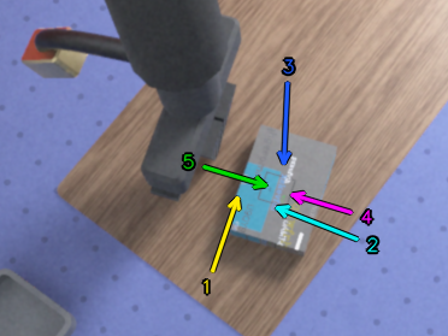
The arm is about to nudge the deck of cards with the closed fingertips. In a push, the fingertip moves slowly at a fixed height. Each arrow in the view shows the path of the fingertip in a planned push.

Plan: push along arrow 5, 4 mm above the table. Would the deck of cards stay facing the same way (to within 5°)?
Yes.
